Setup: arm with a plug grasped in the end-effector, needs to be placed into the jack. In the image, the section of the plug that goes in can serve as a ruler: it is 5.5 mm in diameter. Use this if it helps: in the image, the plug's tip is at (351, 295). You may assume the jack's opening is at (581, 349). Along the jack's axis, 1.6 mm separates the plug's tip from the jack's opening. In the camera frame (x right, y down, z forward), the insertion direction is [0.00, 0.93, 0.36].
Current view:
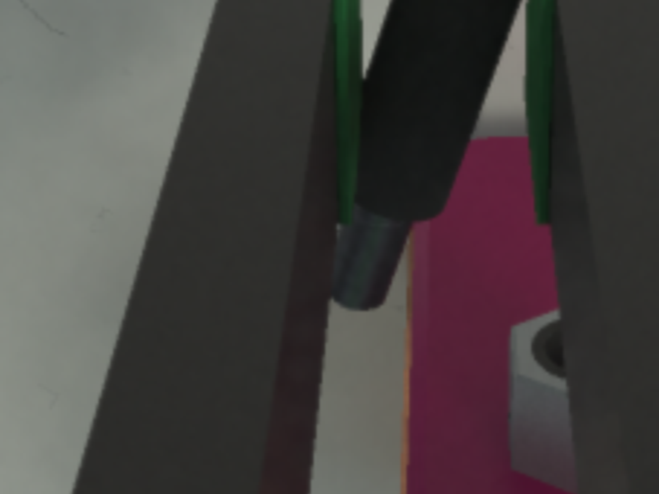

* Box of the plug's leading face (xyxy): [328, 280, 373, 311]
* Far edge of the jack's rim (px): (579, 325)
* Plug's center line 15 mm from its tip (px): (405, 143)
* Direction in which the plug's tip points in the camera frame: [-0.30, 0.89, 0.34]
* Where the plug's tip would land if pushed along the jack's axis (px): (351, 312)
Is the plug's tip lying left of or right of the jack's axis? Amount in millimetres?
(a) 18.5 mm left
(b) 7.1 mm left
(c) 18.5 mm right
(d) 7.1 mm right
a
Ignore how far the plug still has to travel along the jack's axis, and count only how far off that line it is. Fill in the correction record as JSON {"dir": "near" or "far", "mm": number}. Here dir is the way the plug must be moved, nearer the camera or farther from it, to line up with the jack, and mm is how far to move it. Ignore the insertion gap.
{"dir": "near", "mm": 4.4}
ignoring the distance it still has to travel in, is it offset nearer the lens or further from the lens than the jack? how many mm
further from the lens, 4.4 mm
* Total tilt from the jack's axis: 18°
